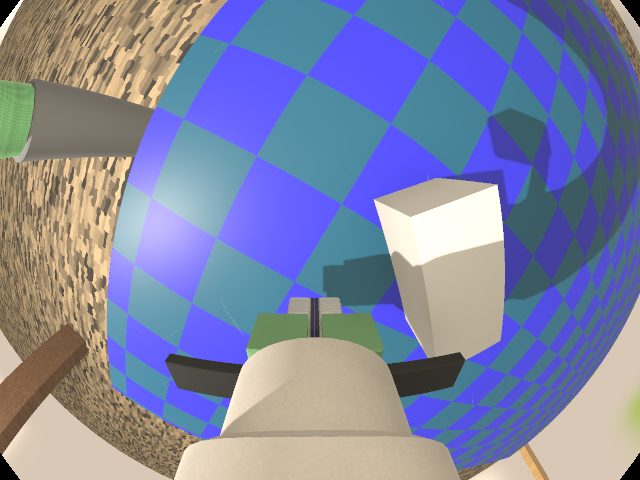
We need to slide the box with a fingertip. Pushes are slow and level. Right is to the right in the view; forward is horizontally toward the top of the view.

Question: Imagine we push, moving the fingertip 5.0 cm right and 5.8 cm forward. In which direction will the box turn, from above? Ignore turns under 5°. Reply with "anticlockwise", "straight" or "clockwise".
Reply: clockwise
